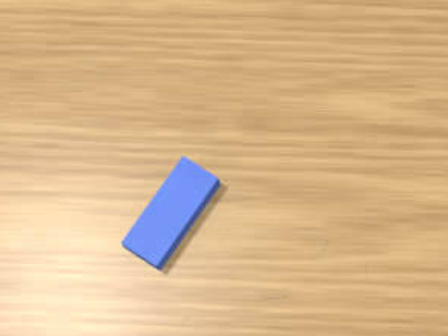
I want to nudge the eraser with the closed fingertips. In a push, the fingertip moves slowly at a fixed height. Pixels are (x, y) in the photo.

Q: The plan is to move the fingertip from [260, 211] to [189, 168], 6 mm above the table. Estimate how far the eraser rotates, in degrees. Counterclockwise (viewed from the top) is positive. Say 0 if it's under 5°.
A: 43
